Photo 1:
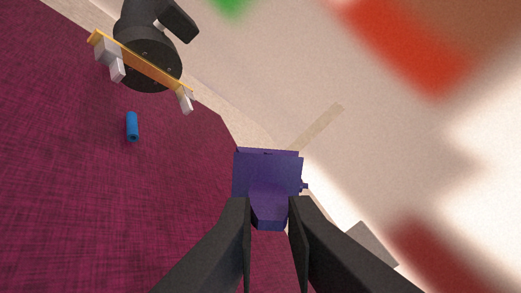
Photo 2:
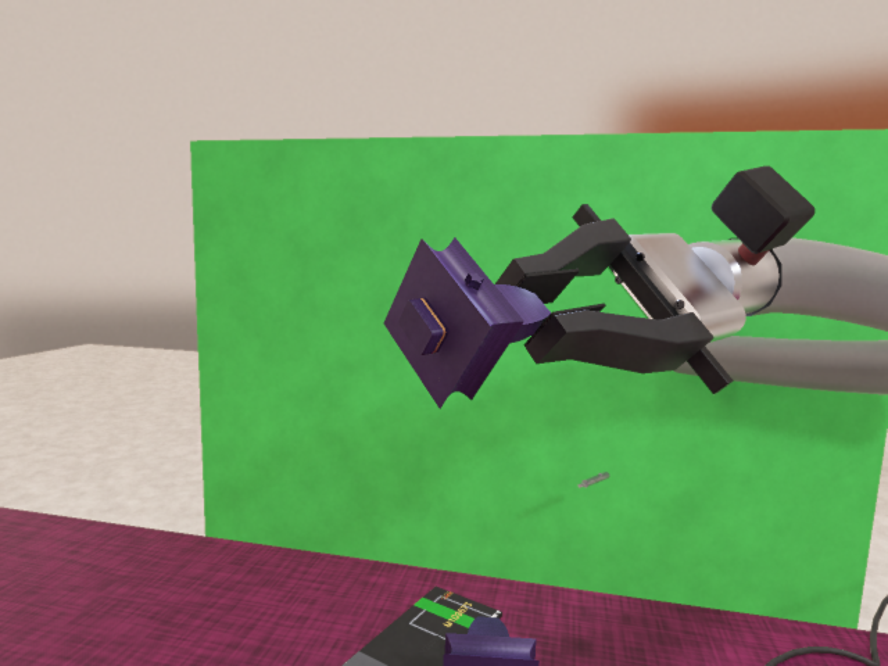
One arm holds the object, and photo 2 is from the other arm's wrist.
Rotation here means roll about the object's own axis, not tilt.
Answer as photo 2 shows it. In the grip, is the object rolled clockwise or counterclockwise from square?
Counterclockwise

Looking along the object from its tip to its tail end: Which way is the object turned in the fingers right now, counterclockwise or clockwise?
Counterclockwise

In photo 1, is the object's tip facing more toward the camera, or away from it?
Away
